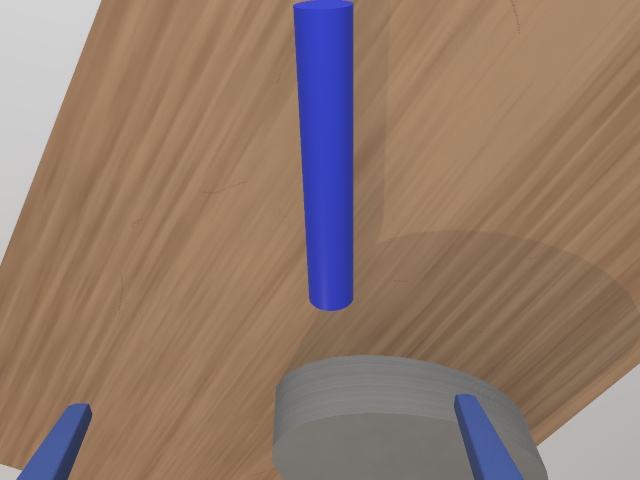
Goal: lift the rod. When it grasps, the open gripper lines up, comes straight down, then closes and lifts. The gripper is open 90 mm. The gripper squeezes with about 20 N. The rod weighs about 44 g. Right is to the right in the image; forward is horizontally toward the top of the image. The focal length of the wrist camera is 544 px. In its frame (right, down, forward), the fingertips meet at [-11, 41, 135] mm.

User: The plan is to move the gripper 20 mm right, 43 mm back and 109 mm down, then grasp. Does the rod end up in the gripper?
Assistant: No.

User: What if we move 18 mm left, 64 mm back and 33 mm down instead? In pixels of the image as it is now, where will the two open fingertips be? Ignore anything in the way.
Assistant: [110, 460] and [360, 453]
